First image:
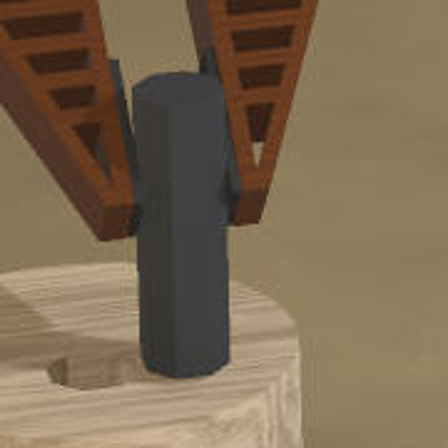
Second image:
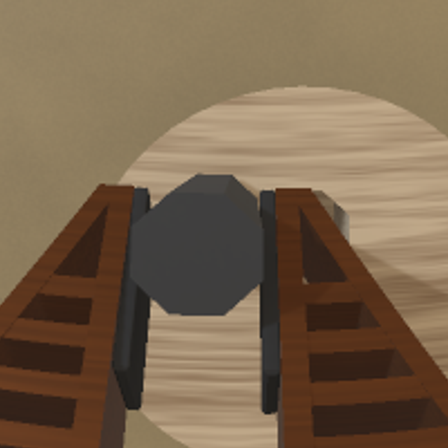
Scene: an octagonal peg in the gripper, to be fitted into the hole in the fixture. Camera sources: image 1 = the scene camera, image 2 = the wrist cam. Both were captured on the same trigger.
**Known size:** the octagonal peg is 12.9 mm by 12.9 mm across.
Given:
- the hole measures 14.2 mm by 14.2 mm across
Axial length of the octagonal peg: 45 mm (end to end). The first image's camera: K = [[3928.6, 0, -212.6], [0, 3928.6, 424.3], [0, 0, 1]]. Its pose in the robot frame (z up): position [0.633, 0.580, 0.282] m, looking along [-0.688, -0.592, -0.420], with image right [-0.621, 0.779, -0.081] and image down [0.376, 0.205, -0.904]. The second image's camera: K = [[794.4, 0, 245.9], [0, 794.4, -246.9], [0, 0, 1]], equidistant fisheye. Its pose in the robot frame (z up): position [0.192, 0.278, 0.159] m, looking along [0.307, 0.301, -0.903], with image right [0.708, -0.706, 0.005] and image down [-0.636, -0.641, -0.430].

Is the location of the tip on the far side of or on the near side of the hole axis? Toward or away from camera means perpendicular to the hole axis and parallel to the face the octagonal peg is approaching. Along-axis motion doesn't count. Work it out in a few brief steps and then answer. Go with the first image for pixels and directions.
Tip at (185, 359), hole at (94, 370)
Gap along the axis ≈ 1.6 mm
Pushed straight in, it lands at (185, 368)
Its miss has a component of 3.1 px to the near side
Scale that way ≈ 2.69 px/mm
Offset = 3.1 / 2.69 = 1.2 mm
=> near side
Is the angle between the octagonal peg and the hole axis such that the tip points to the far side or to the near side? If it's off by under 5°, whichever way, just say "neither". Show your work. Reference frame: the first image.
If it were straight, the octagonal peg would be seen about 66° from end-on
It's seen about 63° from end-on
Its rear end leans 66 - 63 = 3° to the near side, so its tip points to the far side
=> neither
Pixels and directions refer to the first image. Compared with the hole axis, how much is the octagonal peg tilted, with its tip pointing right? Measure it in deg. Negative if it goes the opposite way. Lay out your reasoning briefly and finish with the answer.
Tip at (185, 359)
30 mm back along its center line: (180, 180)
If it were straight, that would be at (177, 177)
The difference has a component of 2.5 px right
At about 6.71 px/mm, that's 2.5 / 6.71 = 0.4 mm
Its rear end leans asin(0.4 / 30) = 1° that way, so its tip points left
=> -1
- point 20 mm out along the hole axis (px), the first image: (87, 250)
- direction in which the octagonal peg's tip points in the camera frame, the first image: [0.07, 0.89, 0.46]
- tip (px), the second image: (214, 214)
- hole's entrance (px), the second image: (303, 234)
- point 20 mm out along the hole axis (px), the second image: (314, 257)
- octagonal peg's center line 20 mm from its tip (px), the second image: (208, 228)
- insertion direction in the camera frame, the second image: [-0.01, 0.43, 0.90]
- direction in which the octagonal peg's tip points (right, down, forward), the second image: [0.00, 0.47, 0.88]
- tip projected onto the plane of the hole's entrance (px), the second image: (214, 213)
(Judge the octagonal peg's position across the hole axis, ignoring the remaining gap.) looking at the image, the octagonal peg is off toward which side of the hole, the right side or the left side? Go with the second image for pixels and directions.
the left side
